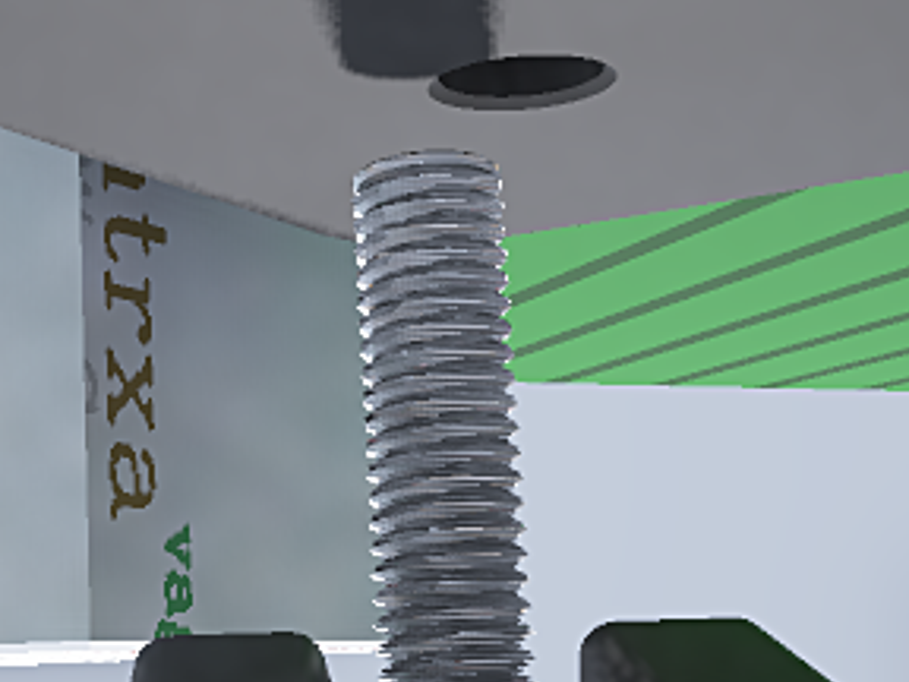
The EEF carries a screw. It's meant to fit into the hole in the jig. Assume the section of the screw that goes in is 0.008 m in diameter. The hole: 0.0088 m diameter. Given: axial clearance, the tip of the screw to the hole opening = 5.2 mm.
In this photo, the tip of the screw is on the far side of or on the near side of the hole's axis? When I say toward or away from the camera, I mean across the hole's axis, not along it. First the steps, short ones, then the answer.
Tip at (425, 174), hole at (521, 84)
Gap along the axis ≈ 5.2 mm
Pushed straight in, it lands at (421, 78)
Its miss has a component of 12.7 px to the near side
Scale that way ≈ 5.52 px/mm
Offset = 12.7 / 5.52 = 2.3 mm
So: Near side

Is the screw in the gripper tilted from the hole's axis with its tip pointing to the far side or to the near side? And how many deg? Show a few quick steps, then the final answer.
If it were straight, the screw would be seen about 76° from end-on
It's seen about 71° from end-on
Its back end leans 76 - 71 = 5° to the near side, so its tip points to the far side
So: Far side, 5°

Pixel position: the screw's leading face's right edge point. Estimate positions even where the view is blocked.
(499, 168)

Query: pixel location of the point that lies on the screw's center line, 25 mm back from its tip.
(455, 652)

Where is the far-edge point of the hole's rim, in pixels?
(520, 107)

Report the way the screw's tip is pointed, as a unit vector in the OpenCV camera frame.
[-0.03, -0.98, 0.20]

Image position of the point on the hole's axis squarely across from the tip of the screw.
(526, 178)
